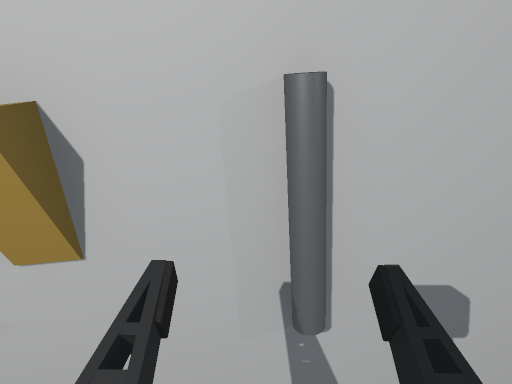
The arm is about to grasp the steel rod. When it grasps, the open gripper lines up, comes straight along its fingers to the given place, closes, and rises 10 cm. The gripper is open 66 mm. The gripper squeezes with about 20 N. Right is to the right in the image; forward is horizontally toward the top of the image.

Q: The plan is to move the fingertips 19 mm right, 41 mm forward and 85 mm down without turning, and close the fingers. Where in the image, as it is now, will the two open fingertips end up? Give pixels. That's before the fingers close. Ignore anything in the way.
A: (239, 114) and (364, 118)

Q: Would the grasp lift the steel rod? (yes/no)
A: no

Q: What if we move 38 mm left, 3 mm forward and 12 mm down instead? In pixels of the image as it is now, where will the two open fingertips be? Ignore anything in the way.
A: (75, 245) and (258, 249)

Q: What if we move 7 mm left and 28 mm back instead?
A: (163, 337) and (345, 340)

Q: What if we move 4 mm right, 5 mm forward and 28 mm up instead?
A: (167, 313) and (426, 317)
